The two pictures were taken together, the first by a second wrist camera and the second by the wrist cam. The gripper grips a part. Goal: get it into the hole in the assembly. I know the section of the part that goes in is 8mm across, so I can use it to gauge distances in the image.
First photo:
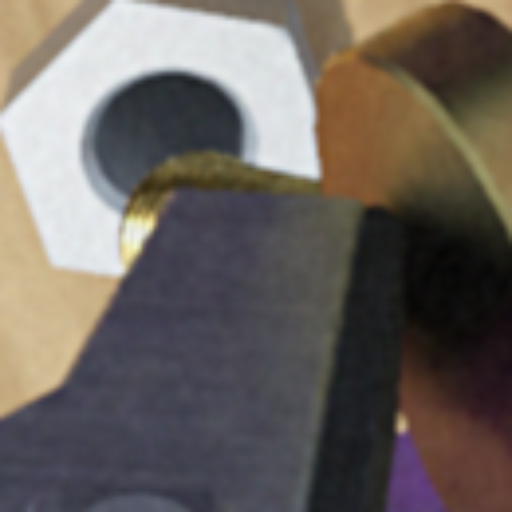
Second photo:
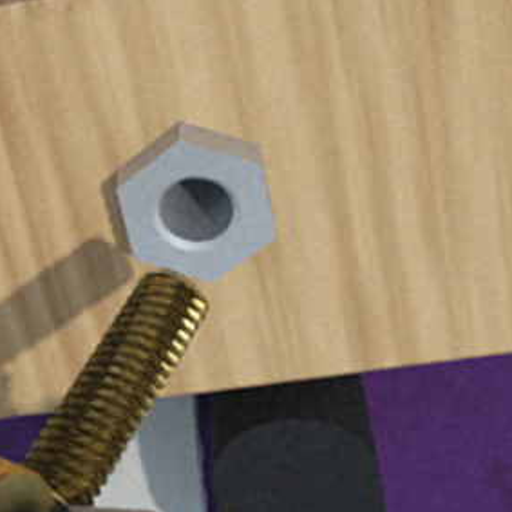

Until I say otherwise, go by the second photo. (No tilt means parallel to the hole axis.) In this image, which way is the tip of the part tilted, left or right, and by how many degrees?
Right, 26 degrees

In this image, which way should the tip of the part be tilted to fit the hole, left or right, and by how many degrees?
Left, 26 degrees
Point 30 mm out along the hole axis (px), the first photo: (122, 507)
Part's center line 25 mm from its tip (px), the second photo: (51, 492)
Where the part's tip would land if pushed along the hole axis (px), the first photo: (202, 107)

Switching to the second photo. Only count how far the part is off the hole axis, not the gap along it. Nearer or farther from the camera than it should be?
farther

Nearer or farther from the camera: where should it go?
nearer
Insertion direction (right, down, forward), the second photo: [0.11, -0.42, 0.90]
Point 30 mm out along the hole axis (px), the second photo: (195, 384)
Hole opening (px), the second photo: (196, 213)
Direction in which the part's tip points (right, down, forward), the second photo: [0.52, -0.65, 0.55]
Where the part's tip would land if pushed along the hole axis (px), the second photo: (178, 229)

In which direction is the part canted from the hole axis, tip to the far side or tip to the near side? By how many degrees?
Near side, 23°

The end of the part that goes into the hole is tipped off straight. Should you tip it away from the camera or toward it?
away
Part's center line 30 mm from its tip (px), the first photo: (455, 310)
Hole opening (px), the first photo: (169, 147)
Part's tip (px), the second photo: (176, 291)
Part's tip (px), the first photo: (188, 232)
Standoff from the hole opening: 12 mm
